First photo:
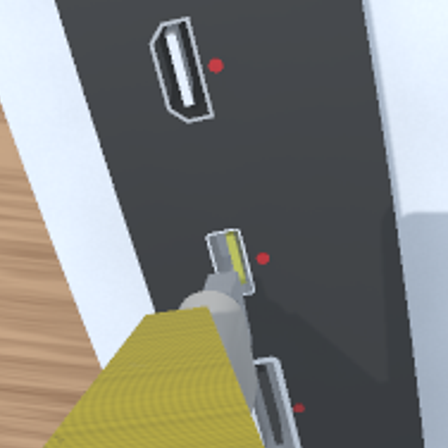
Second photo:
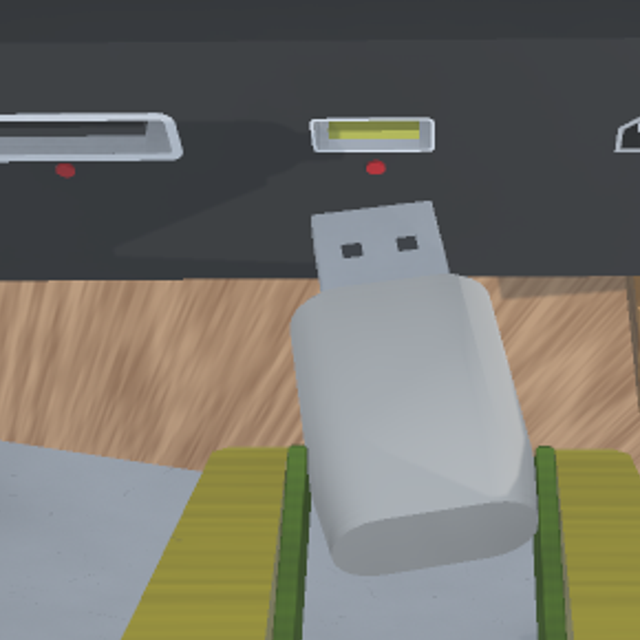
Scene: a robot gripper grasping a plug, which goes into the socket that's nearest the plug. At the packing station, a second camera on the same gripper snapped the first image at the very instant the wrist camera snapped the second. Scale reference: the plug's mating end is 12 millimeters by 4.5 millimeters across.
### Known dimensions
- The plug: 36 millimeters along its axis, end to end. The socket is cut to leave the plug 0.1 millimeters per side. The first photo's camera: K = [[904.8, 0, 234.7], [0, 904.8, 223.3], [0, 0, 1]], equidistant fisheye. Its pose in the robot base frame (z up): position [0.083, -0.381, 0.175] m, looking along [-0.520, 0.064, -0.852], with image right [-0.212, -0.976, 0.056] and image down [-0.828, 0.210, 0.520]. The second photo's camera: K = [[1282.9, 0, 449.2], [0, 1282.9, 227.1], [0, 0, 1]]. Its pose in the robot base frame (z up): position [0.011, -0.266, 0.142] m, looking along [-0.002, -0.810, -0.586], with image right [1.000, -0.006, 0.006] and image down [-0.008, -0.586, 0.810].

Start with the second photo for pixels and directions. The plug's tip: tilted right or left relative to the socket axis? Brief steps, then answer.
Tip at (372, 222)
30 mm back along its center line: (422, 472)
If it were straight, that would be at (361, 505)
The difference has a component of 58.9 px right
At about 11.85 px/mm, that's 58.9 / 11.85 = 5.0 mm
Its tail end leans asin(5.0 / 30) = 10° that way, so its tip points left
=> left
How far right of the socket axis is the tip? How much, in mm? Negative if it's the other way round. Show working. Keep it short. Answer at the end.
Tip at (372, 222), socket at (373, 135)
Gap along the axis ≈ 11.8 mm
Pushed straight in, it lands at (375, 131)
Its miss has a component of 2.2 px right
Scale that way ≈ 9.54 px/mm
Offset = 2.2 / 9.54 = 0.2 mm
=> +0.2
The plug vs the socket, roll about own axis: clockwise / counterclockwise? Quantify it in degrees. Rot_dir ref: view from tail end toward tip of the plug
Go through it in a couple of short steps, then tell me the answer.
Across its tip, its midline runs from (311, 229) to (431, 214)
Matched to the socket, that would run from (312, 230) to (431, 213)
So it's rolled about 2° clockwise
=> 2° clockwise
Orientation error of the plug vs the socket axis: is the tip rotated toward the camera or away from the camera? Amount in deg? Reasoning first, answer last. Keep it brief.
If it were straight, the plug would be seen about 54° from end-on
It's seen about 45° from end-on
Its tail end leans 54 - 45 = 9° toward the camera, so its tip points away from the camera
=> 9° away
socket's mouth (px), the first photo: (230, 264)
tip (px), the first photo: (230, 307)
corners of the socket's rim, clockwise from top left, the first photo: (207, 235), (237, 229), (253, 291), (224, 297)
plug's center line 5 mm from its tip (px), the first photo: (225, 324)
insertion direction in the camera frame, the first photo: [-0.06, -0.52, 0.85]
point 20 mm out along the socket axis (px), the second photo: (366, 295)
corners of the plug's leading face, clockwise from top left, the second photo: (310, 213), (431, 198), (431, 230), (313, 245)
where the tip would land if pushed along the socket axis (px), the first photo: (226, 263)
